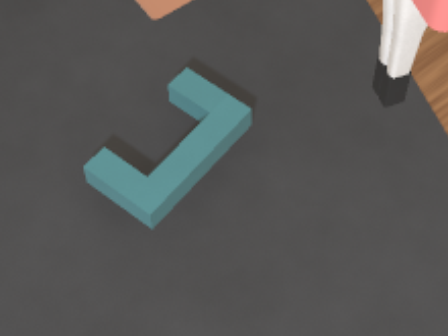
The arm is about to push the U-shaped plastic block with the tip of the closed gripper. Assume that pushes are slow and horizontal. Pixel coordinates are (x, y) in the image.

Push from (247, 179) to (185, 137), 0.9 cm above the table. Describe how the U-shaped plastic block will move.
It slides, and turns counterclockwise by about 25° (seen from above).
